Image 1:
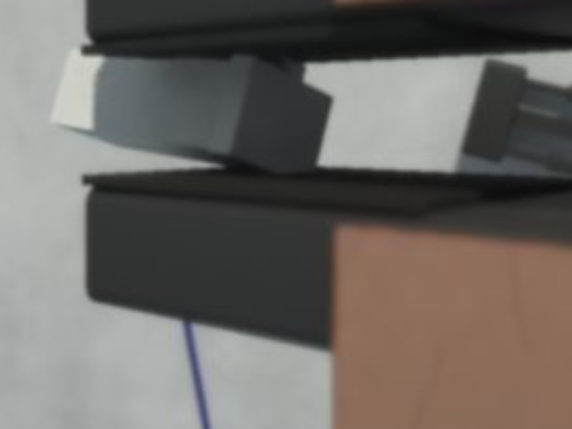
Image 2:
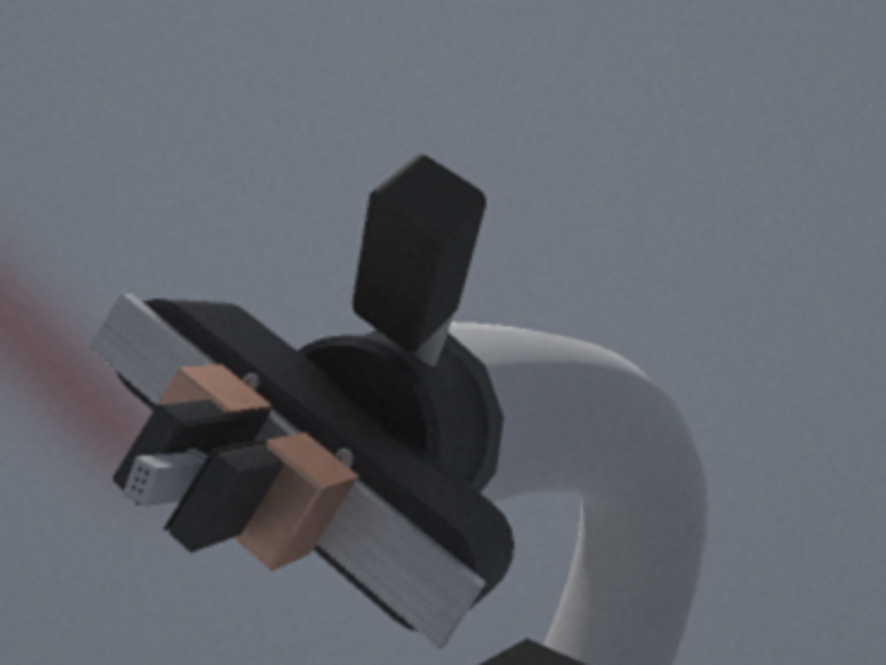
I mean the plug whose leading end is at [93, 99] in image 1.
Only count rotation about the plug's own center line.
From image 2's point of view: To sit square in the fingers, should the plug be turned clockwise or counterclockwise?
Clockwise
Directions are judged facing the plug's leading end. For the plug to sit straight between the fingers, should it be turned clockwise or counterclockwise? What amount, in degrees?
Clockwise, 16 degrees
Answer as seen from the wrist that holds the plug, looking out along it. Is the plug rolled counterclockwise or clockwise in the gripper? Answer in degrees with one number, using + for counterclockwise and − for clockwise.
-16
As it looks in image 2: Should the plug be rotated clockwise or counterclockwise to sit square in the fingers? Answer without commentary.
Clockwise
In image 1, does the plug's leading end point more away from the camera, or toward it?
Away
